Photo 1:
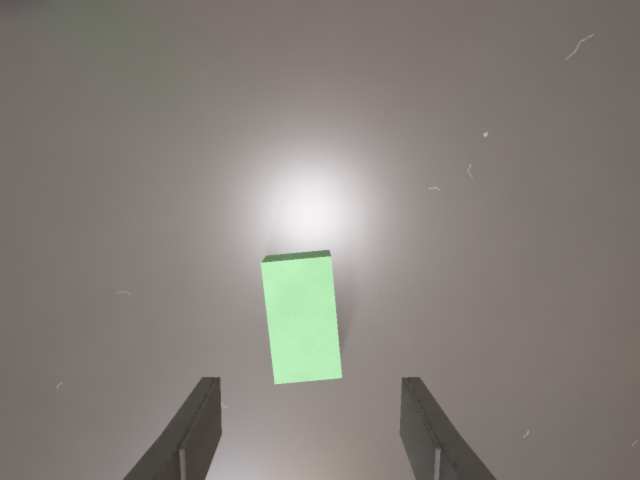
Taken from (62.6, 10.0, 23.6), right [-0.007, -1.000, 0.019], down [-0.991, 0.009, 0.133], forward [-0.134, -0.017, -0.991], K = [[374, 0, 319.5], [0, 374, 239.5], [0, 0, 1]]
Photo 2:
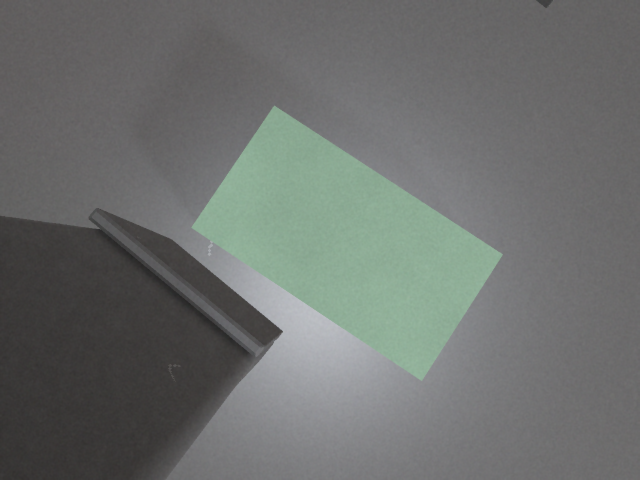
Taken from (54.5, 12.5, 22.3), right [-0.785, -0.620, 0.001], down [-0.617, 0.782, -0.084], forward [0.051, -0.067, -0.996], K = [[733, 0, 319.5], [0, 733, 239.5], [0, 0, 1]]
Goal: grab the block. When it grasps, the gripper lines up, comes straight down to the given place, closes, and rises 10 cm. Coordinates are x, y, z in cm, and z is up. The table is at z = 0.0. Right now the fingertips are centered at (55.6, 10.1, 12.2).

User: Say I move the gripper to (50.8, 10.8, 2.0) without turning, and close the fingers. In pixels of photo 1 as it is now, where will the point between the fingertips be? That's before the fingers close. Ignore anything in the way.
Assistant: (301, 383)

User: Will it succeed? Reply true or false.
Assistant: true

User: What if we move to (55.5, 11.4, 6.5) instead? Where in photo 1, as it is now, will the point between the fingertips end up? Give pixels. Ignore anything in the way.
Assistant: (285, 340)

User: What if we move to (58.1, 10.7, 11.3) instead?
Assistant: (292, 322)

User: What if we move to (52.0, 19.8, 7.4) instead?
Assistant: (104, 422)

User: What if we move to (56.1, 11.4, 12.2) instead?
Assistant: (272, 391)
